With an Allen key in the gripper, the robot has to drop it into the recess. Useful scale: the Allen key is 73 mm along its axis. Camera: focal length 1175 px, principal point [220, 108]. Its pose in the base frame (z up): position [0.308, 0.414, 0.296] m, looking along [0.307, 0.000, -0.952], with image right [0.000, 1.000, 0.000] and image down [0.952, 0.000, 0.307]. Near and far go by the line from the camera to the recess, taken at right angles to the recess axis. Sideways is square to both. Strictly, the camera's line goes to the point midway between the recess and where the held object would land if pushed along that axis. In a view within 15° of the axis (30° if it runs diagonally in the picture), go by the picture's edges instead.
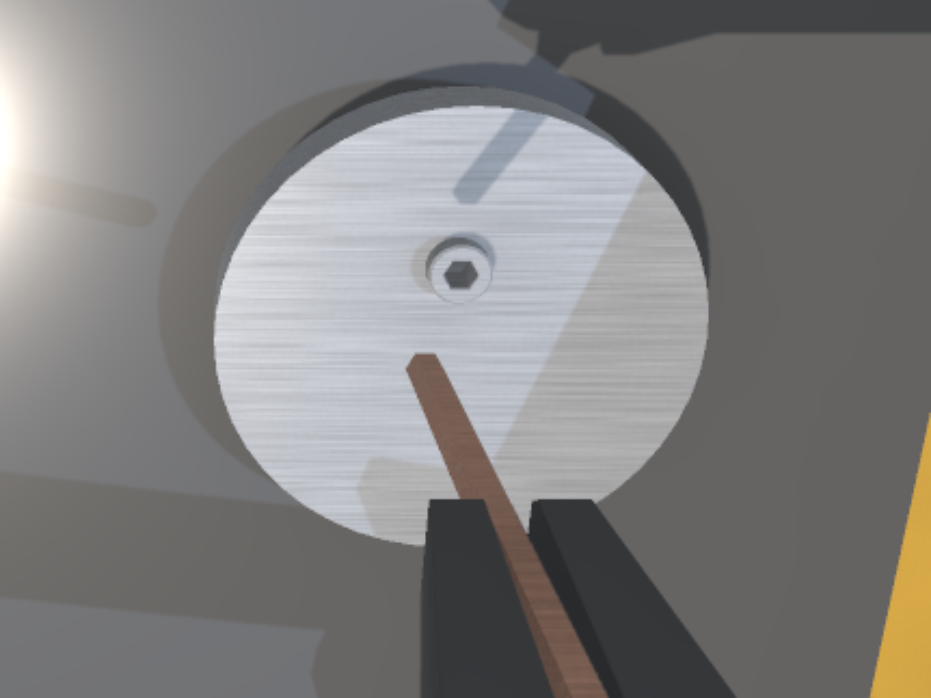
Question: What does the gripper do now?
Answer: Swing the Allen key's rear end 3° to the left and 8° away from the viewer, pivoting on its leading end. Move the Allen key 8.8 mm to the right and 4.4 mm away from the viewer. Then push it straight in.
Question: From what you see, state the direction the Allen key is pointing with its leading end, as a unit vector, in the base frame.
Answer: [0.15, 0.00, -0.99]
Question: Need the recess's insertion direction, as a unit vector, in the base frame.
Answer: [0.00, 0.00, -1.00]
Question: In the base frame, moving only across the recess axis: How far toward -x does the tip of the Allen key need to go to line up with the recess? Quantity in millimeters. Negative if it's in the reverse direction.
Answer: -0.8
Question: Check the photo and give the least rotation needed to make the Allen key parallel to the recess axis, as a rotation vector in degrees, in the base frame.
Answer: [0, 9, 0]
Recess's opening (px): [461, 275]
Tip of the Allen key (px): [424, 368]
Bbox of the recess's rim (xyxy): [444, 261, 477, 289]
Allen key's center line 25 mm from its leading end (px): [467, 461]
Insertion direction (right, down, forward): [0.00, -0.31, 0.95]
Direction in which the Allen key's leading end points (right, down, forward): [0.00, -0.16, 0.99]
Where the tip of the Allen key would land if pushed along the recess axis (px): [393, 270]
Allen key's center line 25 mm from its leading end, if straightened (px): [464, 495]
